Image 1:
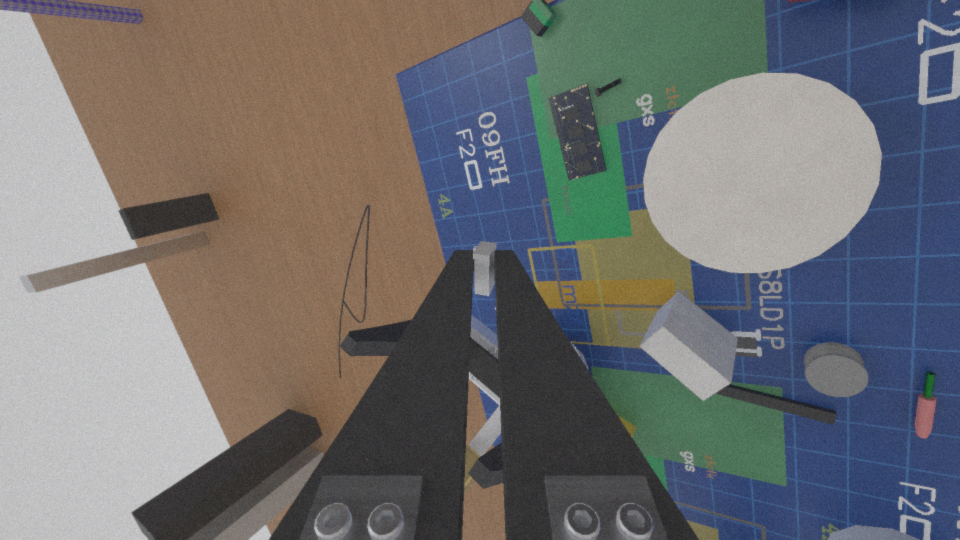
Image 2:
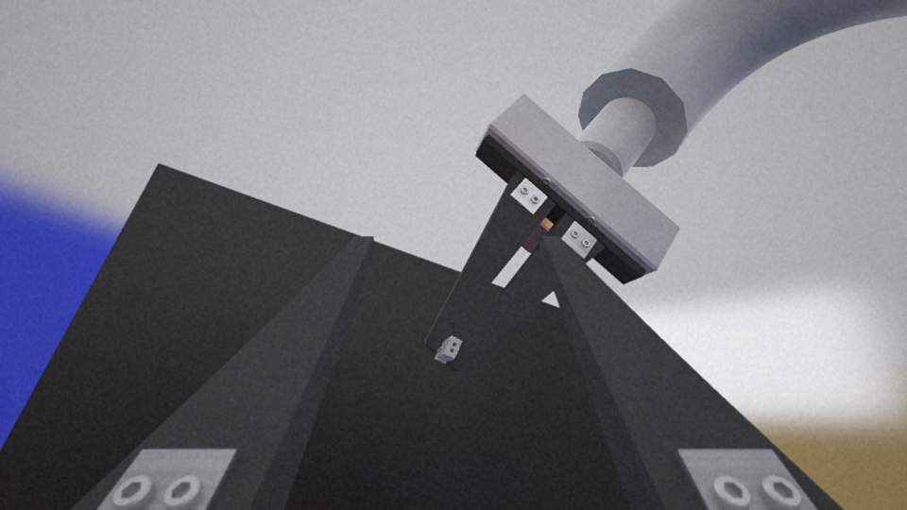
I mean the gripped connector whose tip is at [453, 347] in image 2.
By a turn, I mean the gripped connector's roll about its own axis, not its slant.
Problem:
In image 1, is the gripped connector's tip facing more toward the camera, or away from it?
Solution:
away

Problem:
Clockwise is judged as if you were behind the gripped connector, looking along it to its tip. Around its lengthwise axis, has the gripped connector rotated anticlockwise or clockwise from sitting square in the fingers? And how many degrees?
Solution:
14.9 degrees clockwise
